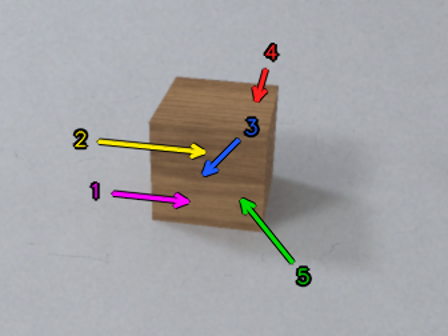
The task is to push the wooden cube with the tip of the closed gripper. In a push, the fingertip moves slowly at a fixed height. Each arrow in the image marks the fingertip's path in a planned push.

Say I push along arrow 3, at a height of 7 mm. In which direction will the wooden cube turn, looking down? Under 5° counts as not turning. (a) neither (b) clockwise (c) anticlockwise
c
